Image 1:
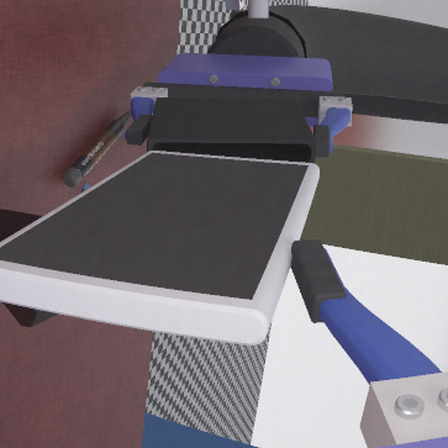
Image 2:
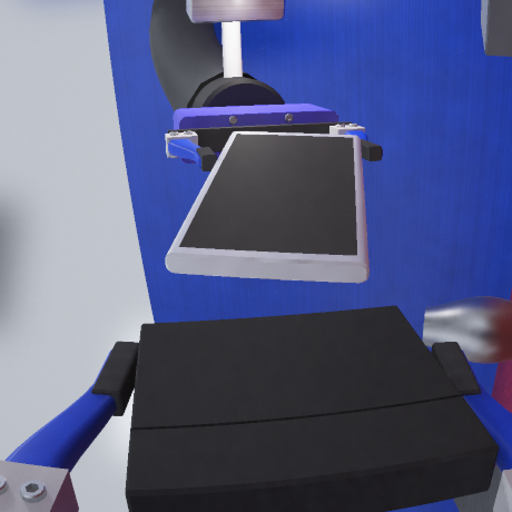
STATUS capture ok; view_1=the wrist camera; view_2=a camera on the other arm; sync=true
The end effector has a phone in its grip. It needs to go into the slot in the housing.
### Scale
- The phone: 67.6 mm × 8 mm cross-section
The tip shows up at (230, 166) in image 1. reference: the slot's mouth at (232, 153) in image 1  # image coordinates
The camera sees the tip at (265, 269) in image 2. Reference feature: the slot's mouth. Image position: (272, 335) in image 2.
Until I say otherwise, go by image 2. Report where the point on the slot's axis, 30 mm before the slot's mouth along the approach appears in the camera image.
(259, 290)

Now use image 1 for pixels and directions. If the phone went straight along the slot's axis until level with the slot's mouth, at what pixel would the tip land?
(227, 139)

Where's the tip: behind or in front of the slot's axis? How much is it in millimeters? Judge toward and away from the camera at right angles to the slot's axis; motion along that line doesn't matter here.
In front, 6.5 mm

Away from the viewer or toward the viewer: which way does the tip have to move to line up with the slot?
Away

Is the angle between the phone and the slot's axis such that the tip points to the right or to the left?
Right

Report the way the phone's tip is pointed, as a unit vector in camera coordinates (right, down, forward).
[0.34, -0.09, 0.93]

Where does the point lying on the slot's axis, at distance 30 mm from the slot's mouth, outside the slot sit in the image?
(235, 179)

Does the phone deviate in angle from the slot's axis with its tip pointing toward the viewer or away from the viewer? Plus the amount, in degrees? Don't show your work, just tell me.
Away, 9.9 degrees

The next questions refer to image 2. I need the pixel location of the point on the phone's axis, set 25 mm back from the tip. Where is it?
(273, 234)

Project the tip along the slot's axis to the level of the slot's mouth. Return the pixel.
(279, 315)

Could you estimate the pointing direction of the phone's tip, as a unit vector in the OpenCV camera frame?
[-0.08, 0.38, -0.92]

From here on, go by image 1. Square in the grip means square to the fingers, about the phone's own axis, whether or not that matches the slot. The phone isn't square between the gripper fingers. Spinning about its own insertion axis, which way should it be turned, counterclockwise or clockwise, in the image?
counterclockwise

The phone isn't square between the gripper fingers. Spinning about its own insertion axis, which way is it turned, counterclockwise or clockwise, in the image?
clockwise

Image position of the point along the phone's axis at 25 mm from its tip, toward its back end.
(216, 182)

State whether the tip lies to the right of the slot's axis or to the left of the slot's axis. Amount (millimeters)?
Left, 1.1 mm

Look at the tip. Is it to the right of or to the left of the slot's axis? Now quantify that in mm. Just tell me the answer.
Left, 1.1 mm

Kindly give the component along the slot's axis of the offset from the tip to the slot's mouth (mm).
32.2 mm

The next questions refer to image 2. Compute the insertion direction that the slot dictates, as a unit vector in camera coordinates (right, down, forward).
[0.16, 0.25, -0.95]

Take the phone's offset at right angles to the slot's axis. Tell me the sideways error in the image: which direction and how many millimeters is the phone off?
Right, 3.6 mm

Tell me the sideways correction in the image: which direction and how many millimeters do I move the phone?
Left, 3.6 mm
